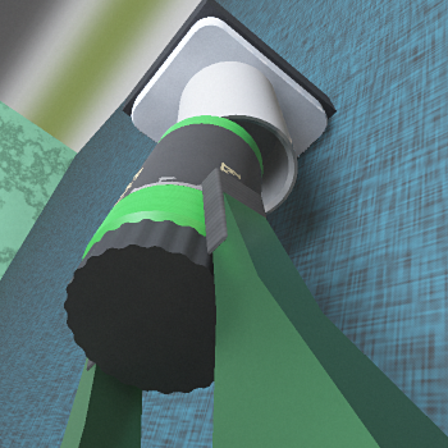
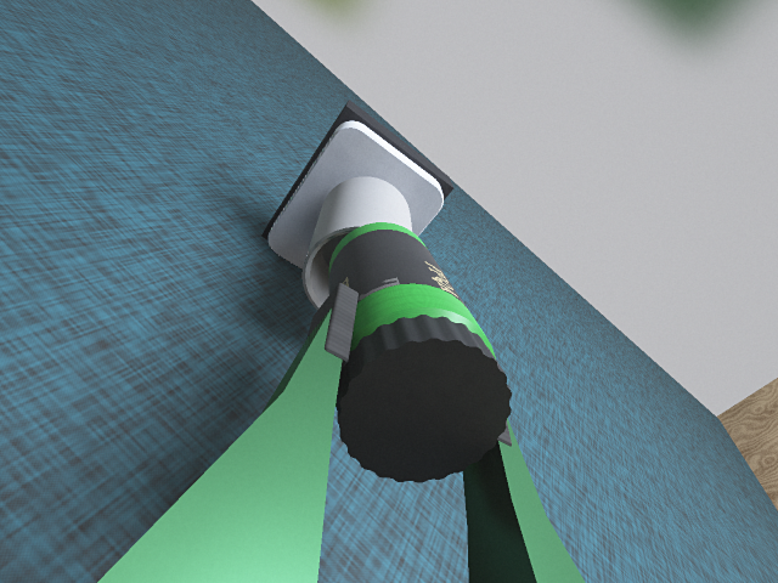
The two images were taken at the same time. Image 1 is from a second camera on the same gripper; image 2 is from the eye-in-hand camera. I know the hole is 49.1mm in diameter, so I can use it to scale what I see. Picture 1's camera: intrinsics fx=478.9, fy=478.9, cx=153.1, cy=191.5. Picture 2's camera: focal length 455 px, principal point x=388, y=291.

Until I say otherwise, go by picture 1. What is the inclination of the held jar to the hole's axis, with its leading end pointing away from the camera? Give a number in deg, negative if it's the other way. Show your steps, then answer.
Leading end at x=207, y=166
50 mm back along its center line: x=187, y=222
If it were straight, that would be at x=207, y=240
The difference has a component of 16.8 px closer to the camera
At about 2.46 px/mm, that's 16.8 / 2.46 = 6.8 mm
Its tail end leans asin(6.8 / 50) = 8° that way, so its leading end points farther from the camera
So: 8

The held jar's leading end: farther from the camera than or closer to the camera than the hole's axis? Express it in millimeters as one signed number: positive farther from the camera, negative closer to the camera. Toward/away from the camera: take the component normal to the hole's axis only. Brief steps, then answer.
Picture 1: leading end at x=207, y=166, hole at x=233, y=172
Picture 2: leading end at x=380, y=270, hole at x=360, y=280
Let g be the gap along the axis, d the offset away from picture 1's camera, and s the offset to the right in picture 1
s ≈ -11.1 mm
In picture 1 it looks -3.6 mm out along the axis: 0.5 g + 0.87 d + 0.04 s = -3.6
In picture 2 it looks 8.3 mm across the axis (right is positive): -0.97 d + 0.23 s = 8.3
Solving: g = 13.2 mm, d = -11.2 mm
So: -11.2

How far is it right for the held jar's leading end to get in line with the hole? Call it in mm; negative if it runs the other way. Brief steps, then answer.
Leading end at x=207, y=166, hole at x=233, y=172
Gap along the axis ≈ 13.0 mm
Pushed straight in, it lands at x=207, y=152
Its miss has a component of 25.1 px left
Scale that way ≈ 2.27 px/mm
Offset = 25.1 / 2.27 = 11.1 mm
So: 11.1

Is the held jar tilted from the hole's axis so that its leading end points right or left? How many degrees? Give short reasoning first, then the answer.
Leading end at x=207, y=166
50 mm back along its center line: x=187, y=222
If it were straight, that would be at x=207, y=240
The difference has a component of 18.9 px left
At about 3.06 px/mm, that's 18.9 / 3.06 = 6.2 mm
Its tail end leans asin(6.2 / 50) = 7° that way, so its leading end points right
So: 7 deg right
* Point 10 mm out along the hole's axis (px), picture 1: x=234, y=184
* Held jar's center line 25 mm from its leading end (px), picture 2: x=387, y=293
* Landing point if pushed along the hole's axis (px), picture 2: x=380, y=257

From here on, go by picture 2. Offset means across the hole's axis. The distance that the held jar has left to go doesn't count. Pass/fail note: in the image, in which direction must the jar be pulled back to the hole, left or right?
Left

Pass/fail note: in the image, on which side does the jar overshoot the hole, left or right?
Right
